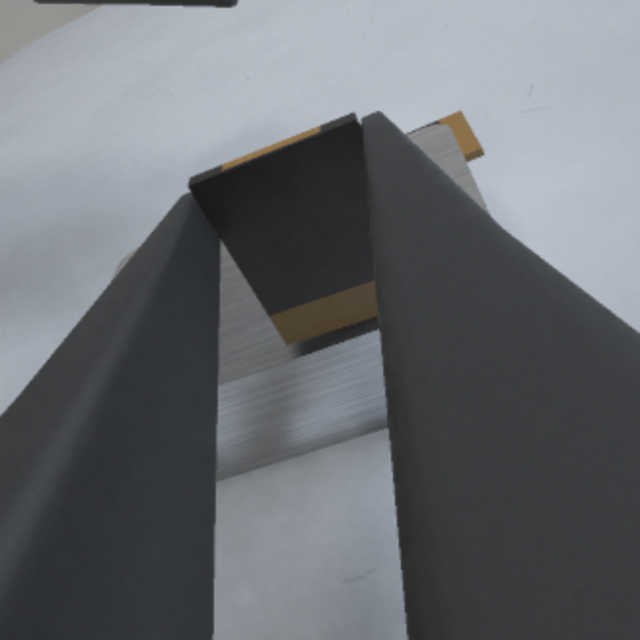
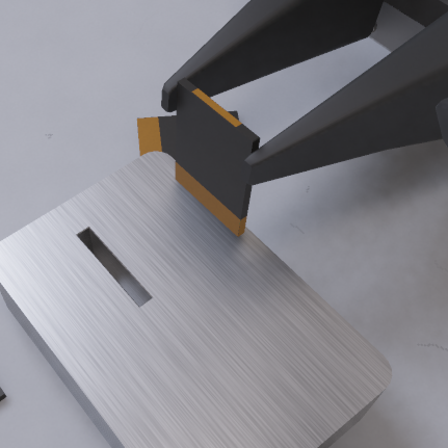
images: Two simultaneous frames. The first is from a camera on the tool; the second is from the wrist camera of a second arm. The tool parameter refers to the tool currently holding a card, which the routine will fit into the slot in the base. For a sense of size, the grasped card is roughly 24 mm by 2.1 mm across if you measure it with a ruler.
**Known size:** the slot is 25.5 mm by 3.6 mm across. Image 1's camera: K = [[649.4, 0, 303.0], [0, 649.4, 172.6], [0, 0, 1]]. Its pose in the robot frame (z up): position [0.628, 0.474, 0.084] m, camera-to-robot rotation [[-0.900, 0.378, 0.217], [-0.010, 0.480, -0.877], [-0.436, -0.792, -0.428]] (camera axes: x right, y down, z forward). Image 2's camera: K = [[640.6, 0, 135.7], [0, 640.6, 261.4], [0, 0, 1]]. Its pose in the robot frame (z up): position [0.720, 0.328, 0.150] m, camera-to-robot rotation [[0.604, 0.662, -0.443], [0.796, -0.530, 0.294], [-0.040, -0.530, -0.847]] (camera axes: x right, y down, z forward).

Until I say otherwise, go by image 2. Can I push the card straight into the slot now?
Not yet. Swing the card's tail end 3° towards the camera, pivoting on its bottom. Move the card 23.5 mm left and 16.9 mm towards the camera. Then push it straight in.
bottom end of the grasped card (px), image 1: [359, 317]
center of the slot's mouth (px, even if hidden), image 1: [355, 216]
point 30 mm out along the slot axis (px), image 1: [285, 82]
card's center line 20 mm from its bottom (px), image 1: [306, 218]
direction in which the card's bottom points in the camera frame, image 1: [0.41, 0.79, 0.46]
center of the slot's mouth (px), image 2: [113, 265]
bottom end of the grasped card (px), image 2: [208, 205]
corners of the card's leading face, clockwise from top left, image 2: [175, 179], [181, 175], [244, 233], [237, 237]
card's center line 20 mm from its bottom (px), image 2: [213, 148]
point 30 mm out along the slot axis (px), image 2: [102, 186]
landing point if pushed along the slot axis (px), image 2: [208, 206]
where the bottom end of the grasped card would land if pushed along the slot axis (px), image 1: [360, 320]
